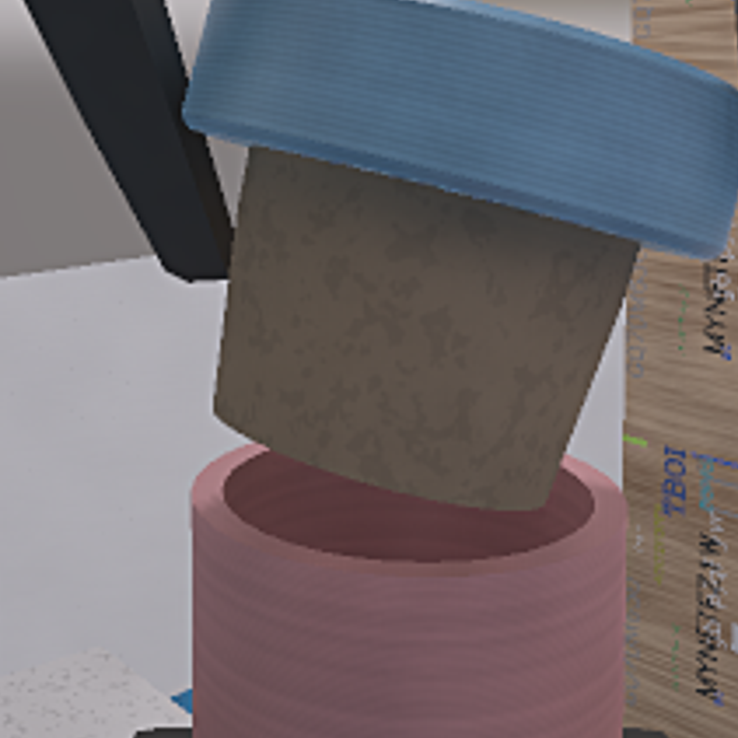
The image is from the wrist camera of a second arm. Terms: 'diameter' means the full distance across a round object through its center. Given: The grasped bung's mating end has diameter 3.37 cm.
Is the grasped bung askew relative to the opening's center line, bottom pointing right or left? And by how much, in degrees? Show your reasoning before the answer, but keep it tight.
Bottom at (377, 450)
30 mm back along its center line: (461, 112)
If it were straight, that would be at (379, 101)
The difference has a component of 83.7 px right
At about 11.74 px/mm, that's 83.7 / 11.74 = 7.1 mm
Its tail end leans asin(7.1 / 30) = 14° that way, so its bottom points left
Answer: Left, 14 degrees
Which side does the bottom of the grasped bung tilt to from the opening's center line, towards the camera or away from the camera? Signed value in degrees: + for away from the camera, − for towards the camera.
-8
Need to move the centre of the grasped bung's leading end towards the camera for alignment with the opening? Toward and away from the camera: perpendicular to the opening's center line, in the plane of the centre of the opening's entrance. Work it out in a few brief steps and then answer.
Bottom at (377, 450), opening at (405, 488)
Gap along the axis ≈ 6.5 mm
Pushed straight in, it lands at (376, 524)
Its miss has a component of 36.6 px towards the camera
Scale that way ≈ 4.0 px/mm
Offset = 36.6 / 4.0 = 9.2 mm
Answer: No
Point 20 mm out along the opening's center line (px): (407, 275)
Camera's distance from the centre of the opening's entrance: 12.7 cm
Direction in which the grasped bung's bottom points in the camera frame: [-0.25, 0.97, -0.04]
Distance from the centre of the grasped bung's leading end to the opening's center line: 9.5 mm
